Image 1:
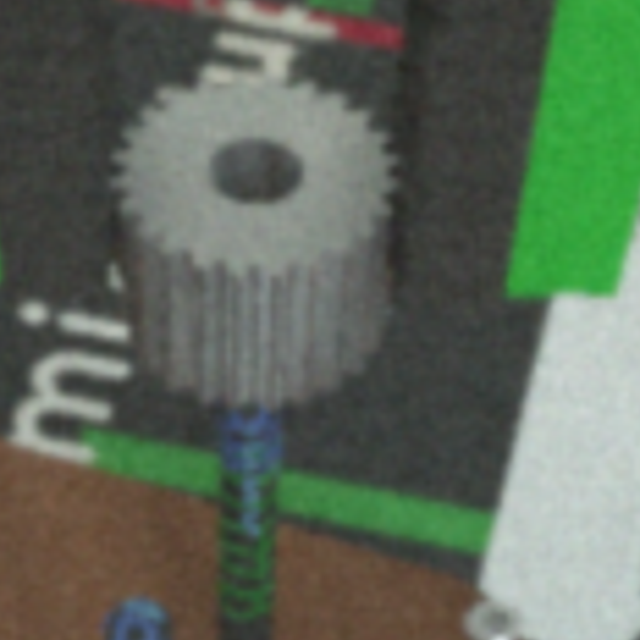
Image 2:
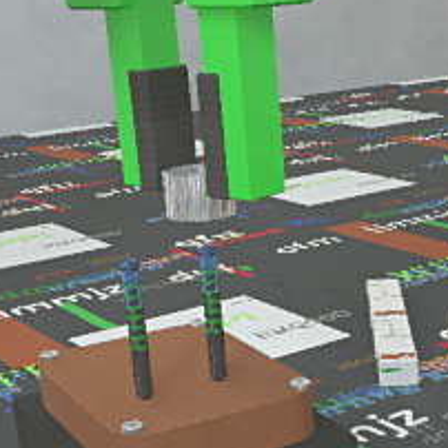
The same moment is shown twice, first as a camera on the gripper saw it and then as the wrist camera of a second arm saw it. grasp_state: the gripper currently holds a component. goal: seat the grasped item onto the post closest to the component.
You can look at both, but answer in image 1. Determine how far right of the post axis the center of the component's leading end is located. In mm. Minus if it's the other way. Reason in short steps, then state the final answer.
Bottom at x=253, y=310, post at x=250, y=395
Gap along the axis ≈ 9.6 mm
Pushed straight on, it lands at x=251, y=400
Its miss has a component of 0.6 px right
Scale that way ≈ 12.31 px/mm
Offset = 0.6 / 12.31 = 0.0 mm
So: 0.0
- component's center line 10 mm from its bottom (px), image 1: x=255, y=205
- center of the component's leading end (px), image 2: x=202, y=213
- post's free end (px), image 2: x=206, y=245
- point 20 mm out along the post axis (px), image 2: x=200, y=178
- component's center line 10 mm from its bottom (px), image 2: x=198, y=179
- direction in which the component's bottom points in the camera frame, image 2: [0.05, 0.94, 0.34]
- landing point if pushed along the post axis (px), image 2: x=205, y=246
